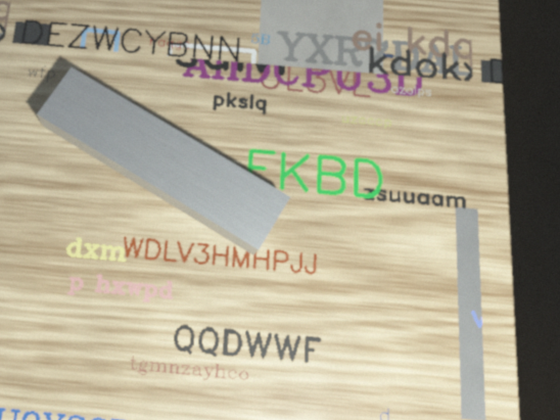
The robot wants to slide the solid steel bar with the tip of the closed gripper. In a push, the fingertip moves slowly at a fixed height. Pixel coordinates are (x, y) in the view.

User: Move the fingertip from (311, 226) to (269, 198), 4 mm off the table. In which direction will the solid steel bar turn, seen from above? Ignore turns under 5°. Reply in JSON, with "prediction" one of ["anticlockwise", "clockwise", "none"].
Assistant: {"prediction": "none"}
